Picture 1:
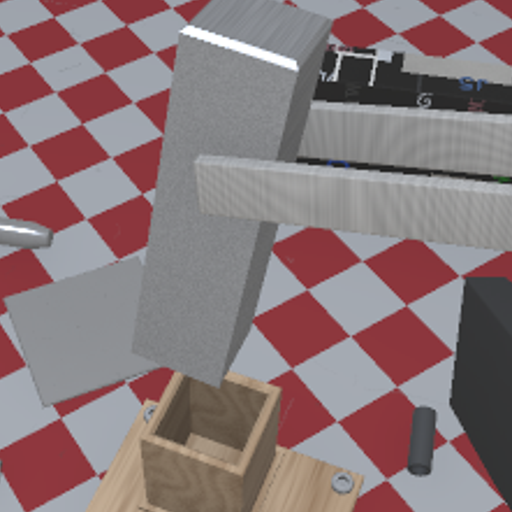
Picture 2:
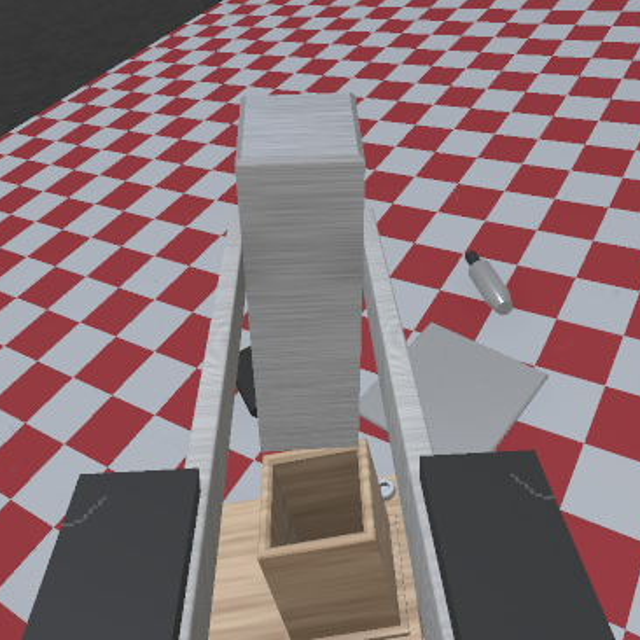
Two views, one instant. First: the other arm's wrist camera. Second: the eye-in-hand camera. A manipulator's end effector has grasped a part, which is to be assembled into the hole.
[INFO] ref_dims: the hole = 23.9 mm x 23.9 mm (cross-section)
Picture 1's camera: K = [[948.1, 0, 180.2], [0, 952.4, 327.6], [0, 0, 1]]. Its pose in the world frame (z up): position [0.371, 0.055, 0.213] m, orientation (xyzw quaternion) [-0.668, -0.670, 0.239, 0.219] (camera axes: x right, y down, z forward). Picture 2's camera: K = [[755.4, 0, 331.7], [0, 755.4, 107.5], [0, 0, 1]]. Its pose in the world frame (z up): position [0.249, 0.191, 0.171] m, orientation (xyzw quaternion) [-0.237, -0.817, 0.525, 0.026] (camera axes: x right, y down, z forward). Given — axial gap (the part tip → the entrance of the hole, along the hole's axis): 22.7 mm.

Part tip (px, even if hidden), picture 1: (191, 344)
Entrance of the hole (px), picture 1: (212, 412)
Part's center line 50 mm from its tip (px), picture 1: (225, 183)
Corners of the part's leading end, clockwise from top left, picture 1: (169, 305), (243, 334), (215, 386), (136, 354)
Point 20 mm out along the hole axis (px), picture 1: (211, 369)
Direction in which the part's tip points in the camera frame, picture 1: [-0.14, 0.71, 0.69]
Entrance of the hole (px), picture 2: (314, 493)
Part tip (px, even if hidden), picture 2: (308, 409)
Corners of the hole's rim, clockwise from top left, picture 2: (272, 461), (356, 447), (363, 529), (268, 545)
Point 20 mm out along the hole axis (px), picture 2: (297, 442)
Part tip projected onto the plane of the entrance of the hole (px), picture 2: (326, 468)
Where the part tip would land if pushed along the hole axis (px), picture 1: (193, 393)
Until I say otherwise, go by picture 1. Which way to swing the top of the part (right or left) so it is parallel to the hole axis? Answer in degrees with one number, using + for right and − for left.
-10
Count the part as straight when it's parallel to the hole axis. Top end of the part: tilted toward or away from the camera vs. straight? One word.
away
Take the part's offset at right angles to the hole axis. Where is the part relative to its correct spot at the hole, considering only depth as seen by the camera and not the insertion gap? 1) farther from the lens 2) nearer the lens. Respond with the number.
1
